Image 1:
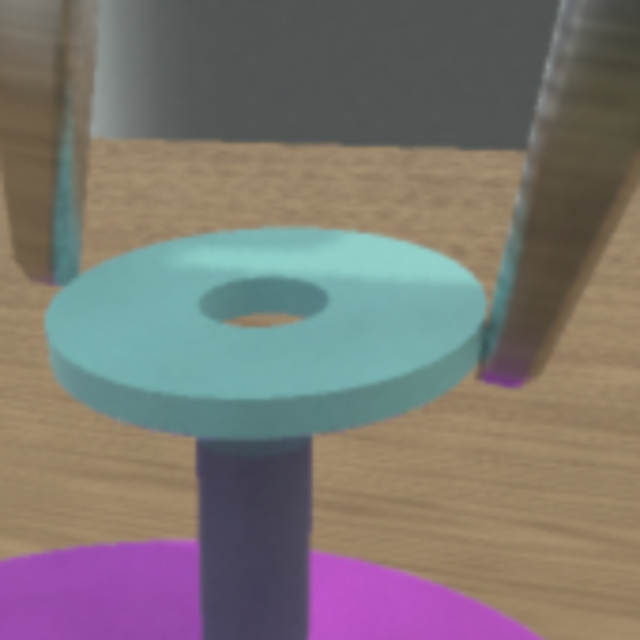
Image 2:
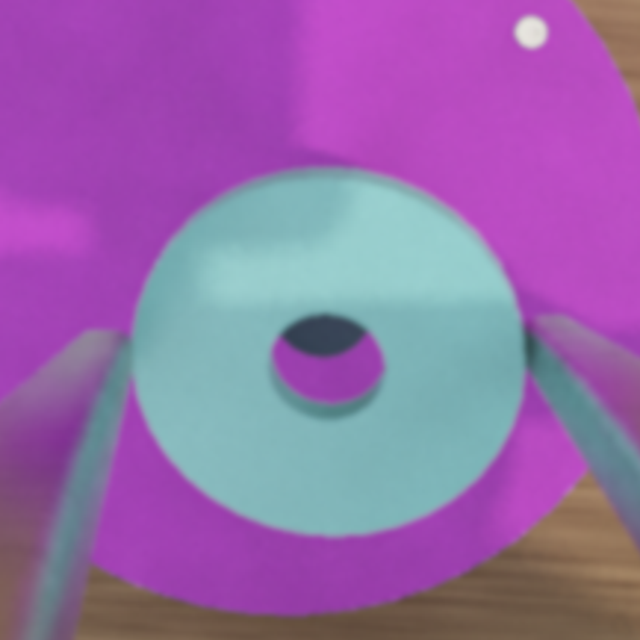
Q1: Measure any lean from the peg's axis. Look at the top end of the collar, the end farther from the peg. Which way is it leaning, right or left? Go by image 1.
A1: Left
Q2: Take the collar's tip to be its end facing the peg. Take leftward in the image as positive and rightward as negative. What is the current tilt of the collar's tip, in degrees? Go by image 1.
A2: -2°
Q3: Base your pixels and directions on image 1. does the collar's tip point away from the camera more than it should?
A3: yes
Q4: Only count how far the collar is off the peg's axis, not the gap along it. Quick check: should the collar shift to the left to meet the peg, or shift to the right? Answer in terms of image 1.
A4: It should shift to the left.
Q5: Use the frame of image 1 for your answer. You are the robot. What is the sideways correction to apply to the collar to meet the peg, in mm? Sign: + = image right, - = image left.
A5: -1.1 mm
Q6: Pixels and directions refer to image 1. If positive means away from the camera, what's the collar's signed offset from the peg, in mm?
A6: -2.5 mm
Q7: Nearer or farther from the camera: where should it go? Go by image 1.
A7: farther
